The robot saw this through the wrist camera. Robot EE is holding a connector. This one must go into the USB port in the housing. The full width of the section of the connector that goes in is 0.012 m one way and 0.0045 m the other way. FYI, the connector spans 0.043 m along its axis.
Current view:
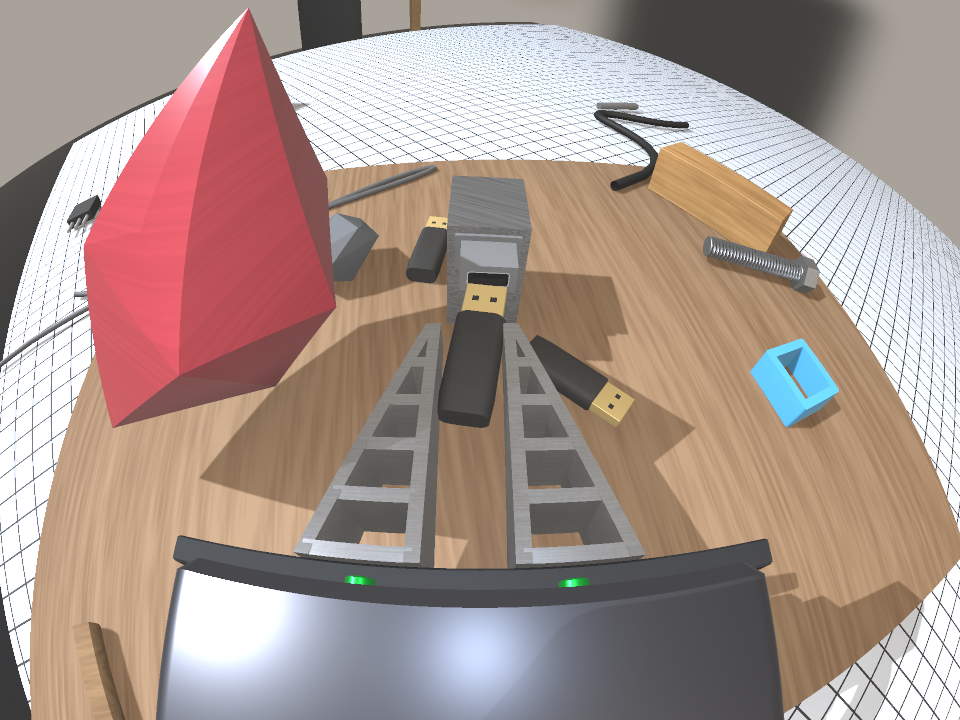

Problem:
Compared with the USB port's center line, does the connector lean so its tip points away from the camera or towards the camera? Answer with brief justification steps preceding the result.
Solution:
Tip at x=487, y=289
30 mm back along its center line: x=471, y=373
If it were straight, that would be at x=488, y=369
The difference has a component of 5.4 px away from the camera
At about 2.25 px/mm, that's 5.4 / 2.25 = 2.4 mm
Its tail end leans asin(2.4 / 30) = 5° that way, so its tip points towards the camera
So: Towards
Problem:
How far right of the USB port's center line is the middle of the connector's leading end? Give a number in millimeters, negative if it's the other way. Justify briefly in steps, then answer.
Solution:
Tip at x=487, y=289, USB port at x=488, y=279
Gap along the axis ≈ 5.9 mm
Pushed straight in, it lands at x=487, y=276
Its miss has a component of 1.0 px left
Scale that way ≈ 3.18 px/mm
Offset = 1.0 / 3.18 = 0.3 mm
So: -0.3
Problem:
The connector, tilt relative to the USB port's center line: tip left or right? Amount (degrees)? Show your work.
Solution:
Tip at x=487, y=289
30 mm back along its center line: x=471, y=373
If it were straight, that would be at x=488, y=369
The difference has a component of 17.3 px left
At about 3.83 px/mm, that's 17.3 / 3.83 = 4.5 mm
Its tail end leans asin(4.5 / 30) = 9° that way, so its tip points right
So: 9 deg right
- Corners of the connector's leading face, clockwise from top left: x=467, y=282, x=507, y=286, x=506, y=296, x=468, y=292
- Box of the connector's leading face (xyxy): [467, 282, 507, 296]
